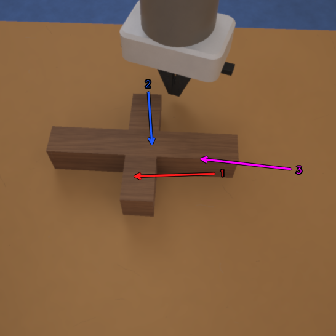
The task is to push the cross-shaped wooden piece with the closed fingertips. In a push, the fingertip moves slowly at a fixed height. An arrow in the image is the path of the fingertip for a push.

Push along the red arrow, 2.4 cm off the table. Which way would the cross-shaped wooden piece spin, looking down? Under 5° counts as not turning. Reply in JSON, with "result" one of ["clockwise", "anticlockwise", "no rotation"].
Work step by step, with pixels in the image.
The push goes from (214, 173) to (135, 176).
In the image, it goes mostly left.
The center of mass is at (142, 152). Projected to the push's height, it's at (142, 146).
The push's line passes below the center of mass.
Pushing left, below the center of mass, turns it clockwise.
Answer: {"result": "clockwise"}
